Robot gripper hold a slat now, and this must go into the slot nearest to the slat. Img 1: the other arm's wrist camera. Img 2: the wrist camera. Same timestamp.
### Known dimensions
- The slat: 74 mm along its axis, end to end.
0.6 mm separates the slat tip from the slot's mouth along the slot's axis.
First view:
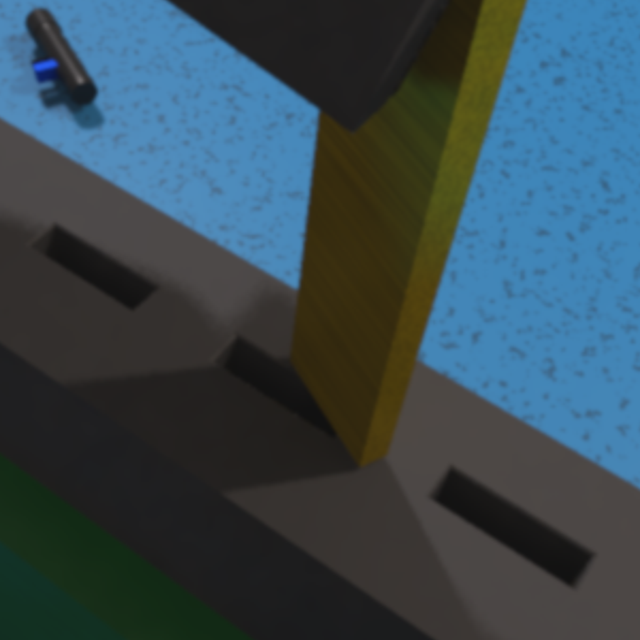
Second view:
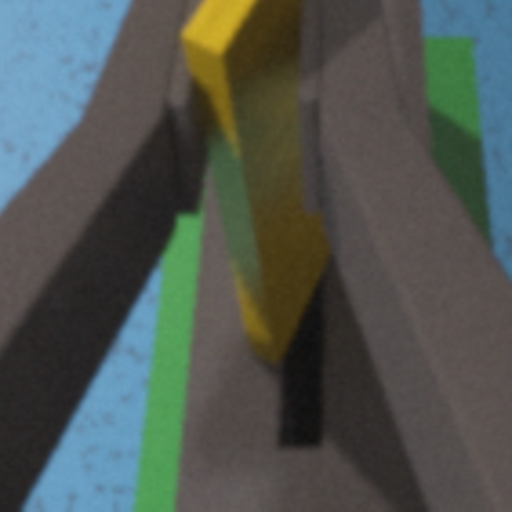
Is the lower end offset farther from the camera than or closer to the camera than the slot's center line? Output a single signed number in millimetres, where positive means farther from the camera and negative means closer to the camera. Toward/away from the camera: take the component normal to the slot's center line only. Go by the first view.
-3
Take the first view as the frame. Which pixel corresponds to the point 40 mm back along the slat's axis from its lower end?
[385, 164]
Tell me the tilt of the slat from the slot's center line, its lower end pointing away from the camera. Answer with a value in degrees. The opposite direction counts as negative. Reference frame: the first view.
0.0
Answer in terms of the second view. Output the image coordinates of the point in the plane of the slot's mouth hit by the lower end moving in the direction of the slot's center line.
[298, 289]
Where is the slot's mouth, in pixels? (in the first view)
[283, 384]
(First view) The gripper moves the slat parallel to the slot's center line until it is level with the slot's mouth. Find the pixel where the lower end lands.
[336, 409]
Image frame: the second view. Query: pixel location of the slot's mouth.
[303, 354]
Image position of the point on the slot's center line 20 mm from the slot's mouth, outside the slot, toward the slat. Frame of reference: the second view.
[295, 293]
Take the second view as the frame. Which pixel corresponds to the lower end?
[297, 287]
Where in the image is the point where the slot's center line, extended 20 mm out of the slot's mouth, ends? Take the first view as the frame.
[295, 281]
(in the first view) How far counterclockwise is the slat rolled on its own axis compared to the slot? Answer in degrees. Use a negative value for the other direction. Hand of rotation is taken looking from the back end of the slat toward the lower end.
-26.4
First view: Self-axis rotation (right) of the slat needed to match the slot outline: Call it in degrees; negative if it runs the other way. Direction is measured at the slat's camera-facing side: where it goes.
26.4
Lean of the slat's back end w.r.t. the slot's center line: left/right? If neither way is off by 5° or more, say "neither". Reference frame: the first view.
neither
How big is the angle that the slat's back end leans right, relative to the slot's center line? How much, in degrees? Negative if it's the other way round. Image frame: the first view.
0.0
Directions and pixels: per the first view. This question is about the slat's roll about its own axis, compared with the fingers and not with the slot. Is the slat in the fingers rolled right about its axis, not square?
No
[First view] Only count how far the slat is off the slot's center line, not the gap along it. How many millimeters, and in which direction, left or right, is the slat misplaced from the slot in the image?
7 mm, right
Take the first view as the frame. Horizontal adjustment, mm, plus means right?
-7 mm
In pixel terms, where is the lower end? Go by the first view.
[336, 407]
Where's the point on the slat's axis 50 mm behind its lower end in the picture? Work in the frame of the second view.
[273, 96]
